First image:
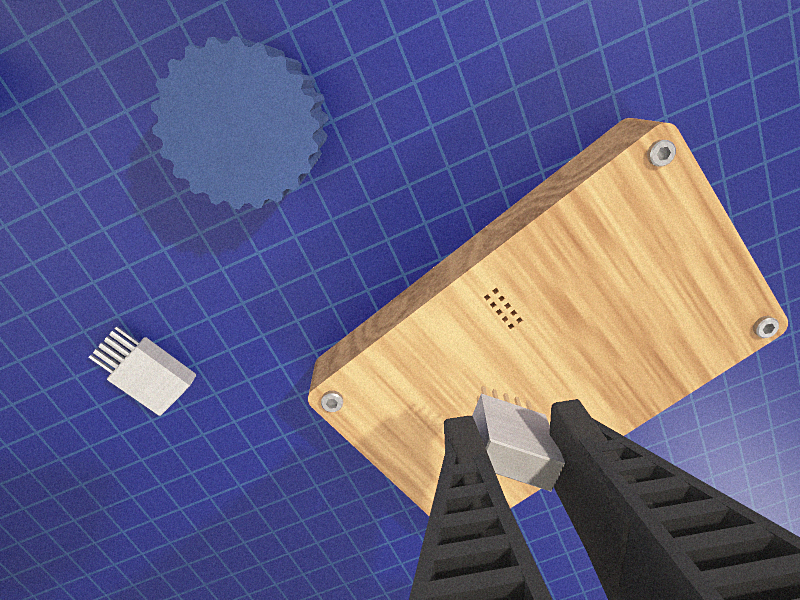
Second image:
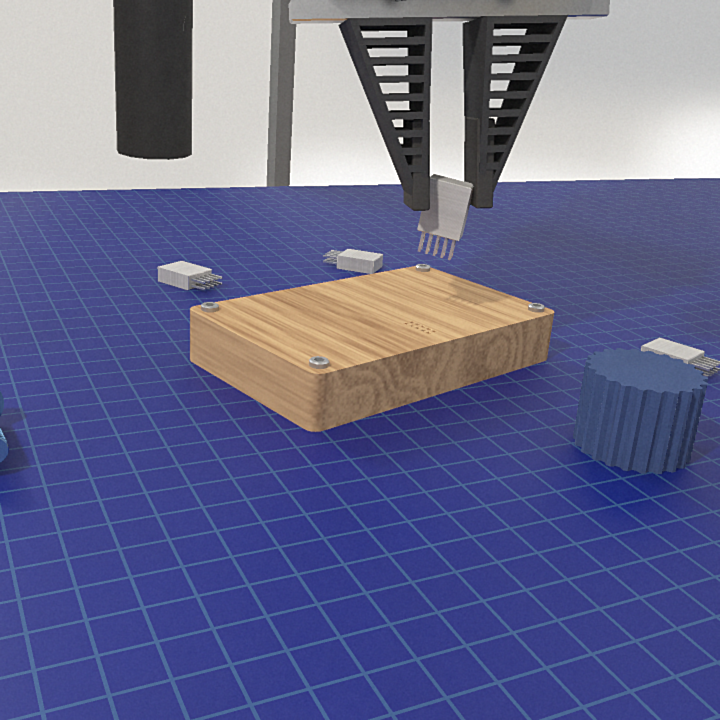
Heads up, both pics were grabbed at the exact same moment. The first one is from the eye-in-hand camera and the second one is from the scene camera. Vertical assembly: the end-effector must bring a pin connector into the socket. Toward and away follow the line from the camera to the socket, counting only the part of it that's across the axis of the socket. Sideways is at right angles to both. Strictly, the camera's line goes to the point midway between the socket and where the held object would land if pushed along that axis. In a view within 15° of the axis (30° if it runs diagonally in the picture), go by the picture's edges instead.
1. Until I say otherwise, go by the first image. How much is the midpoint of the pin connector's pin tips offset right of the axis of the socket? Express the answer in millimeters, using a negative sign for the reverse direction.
-9.0

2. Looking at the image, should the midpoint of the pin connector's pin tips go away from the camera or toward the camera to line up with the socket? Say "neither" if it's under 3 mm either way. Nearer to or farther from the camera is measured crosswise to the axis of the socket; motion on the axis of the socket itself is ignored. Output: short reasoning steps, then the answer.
The first image: leading end at [503, 399], socket at [503, 309]
The second image: leading end at [434, 254], socket at [420, 327]
Let g be the gap along the axis, d the offset away from the first image's camera, and s the offset to the right in the first image
s ≈ -9.0 mm
In the first image it looks 16.9 mm out along the axis: 0.45 g + 0.89 d + 0.07 s = 16.9
In the second image it looks 23.8 mm out along the axis: 0.95 g + 0.27 d - 0.18 s = 23.8
Solving: g = 20.7 mm, d = 9.2 mm
Answer: Toward

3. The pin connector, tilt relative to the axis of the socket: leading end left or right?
Right

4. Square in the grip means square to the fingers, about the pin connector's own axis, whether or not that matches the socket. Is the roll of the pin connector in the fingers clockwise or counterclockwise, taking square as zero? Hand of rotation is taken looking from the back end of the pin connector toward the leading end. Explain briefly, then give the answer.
Across its leading end, its midline runs from [479, 391] to [526, 407]
Square in the fingers, that would run from [477, 401] to [528, 398]
So it's rolled about 24° clockwise
Answer: Clockwise

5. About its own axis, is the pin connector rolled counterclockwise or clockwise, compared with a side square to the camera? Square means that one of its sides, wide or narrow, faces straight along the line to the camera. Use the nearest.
Clockwise

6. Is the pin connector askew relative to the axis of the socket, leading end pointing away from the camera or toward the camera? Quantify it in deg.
Away, 8°

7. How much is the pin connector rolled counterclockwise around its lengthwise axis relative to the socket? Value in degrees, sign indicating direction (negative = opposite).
32

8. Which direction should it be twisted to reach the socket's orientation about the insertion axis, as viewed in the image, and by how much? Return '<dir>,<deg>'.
clockwise,32
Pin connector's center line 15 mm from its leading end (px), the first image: [513, 436]
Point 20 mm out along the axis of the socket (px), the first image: [525, 347]
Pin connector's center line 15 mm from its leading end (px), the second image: [445, 210]
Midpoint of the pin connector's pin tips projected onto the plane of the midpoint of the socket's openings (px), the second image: [428, 315]
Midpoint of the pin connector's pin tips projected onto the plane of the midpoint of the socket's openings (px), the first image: [484, 354]

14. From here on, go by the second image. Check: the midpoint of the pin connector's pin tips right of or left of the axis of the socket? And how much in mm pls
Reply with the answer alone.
Right, 2.3 mm
